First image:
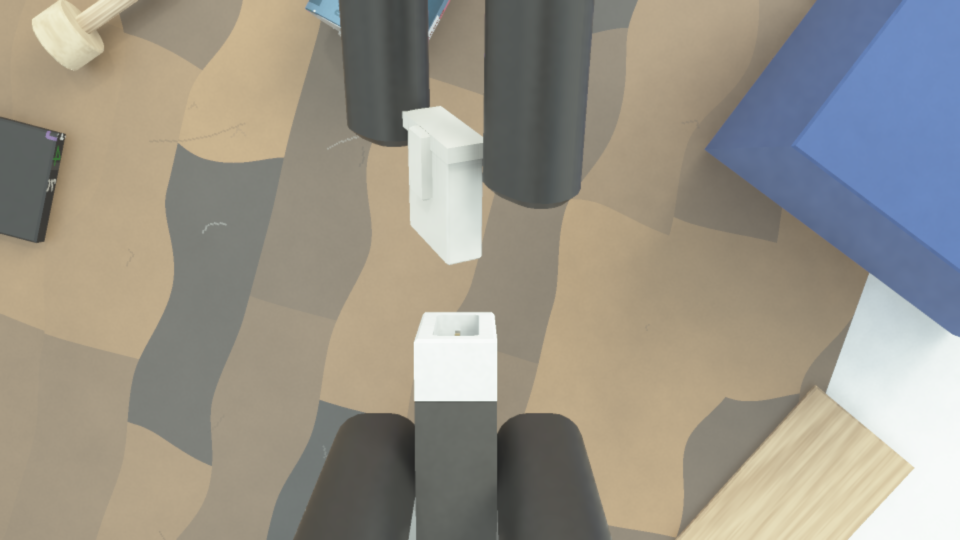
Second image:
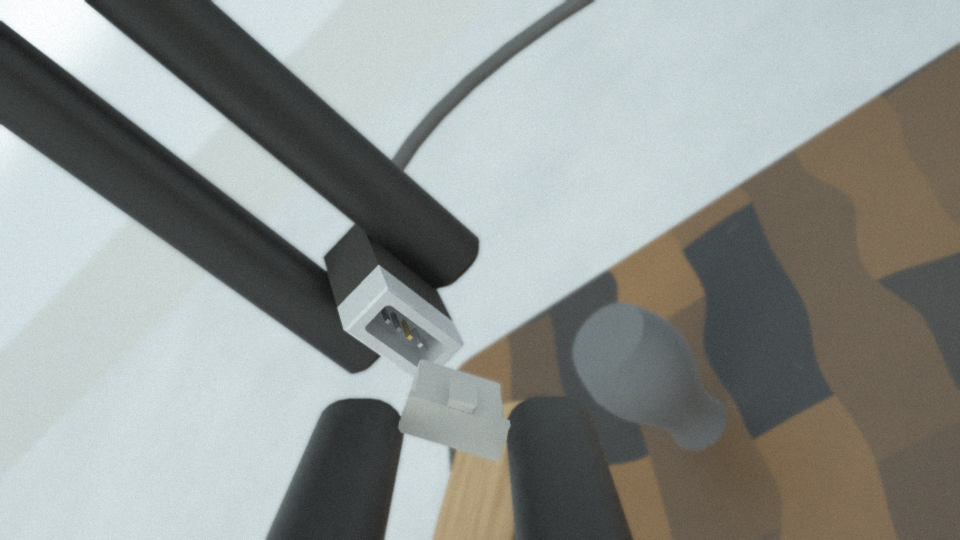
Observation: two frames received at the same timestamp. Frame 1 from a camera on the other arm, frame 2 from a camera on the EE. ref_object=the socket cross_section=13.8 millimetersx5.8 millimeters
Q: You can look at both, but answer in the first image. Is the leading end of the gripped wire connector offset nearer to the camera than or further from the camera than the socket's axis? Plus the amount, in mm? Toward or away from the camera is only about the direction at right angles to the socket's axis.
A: 6 mm further

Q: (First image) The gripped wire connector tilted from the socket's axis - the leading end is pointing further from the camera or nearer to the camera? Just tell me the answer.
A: Further

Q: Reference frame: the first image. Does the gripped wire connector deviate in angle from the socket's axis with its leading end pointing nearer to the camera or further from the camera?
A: Further

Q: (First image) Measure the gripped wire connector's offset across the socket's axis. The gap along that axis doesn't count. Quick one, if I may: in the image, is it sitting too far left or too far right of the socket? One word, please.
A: left

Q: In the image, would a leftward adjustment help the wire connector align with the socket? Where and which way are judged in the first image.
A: No

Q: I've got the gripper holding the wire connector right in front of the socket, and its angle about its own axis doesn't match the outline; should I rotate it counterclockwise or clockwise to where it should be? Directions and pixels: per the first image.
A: Rotate it 26° clockwise.

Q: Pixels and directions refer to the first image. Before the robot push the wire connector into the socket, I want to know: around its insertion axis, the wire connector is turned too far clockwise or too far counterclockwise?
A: Too far counterclockwise

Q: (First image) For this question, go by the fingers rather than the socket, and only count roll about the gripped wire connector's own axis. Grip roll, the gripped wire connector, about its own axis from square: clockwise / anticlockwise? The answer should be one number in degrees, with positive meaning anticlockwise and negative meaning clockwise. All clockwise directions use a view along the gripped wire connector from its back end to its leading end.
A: -19

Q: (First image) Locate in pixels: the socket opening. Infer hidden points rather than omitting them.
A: (457, 324)

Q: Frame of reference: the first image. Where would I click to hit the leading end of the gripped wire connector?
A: (444, 241)

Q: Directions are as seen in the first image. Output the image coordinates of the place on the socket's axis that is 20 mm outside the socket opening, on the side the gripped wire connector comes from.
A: (456, 168)

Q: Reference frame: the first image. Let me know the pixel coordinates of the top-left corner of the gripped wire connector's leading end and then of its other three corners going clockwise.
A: (409, 225), (442, 219), (482, 258), (447, 266)

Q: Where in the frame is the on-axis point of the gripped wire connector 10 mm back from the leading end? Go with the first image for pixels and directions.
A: (444, 172)

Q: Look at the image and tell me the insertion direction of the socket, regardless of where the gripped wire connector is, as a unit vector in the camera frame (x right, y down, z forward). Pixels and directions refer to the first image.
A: [0.00, 0.99, 0.14]

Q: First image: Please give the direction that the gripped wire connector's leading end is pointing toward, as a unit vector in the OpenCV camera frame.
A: [-0.01, 0.87, 0.49]

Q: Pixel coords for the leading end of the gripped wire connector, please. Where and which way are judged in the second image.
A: (455, 385)

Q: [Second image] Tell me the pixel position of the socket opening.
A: (406, 338)

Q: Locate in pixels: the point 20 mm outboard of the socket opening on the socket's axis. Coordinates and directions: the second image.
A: (435, 412)

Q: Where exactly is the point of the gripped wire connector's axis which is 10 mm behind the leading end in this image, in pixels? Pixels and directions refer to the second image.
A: (454, 410)

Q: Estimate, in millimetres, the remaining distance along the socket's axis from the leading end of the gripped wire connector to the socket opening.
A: 10 mm

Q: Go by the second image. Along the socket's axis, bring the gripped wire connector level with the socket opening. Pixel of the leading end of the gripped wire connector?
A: (439, 349)

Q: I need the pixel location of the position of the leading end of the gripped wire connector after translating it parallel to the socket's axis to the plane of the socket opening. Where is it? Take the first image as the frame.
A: (445, 315)

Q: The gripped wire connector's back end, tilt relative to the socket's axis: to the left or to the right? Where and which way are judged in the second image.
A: Left
